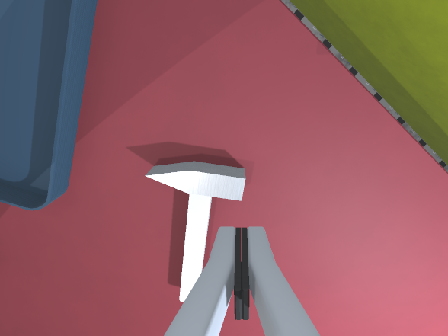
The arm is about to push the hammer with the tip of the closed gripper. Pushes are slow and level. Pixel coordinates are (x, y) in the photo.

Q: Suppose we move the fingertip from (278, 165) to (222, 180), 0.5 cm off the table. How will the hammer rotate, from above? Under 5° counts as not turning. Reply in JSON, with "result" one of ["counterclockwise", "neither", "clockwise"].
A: {"result": "neither"}

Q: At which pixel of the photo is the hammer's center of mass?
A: (204, 186)

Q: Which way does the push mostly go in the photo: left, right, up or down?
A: left
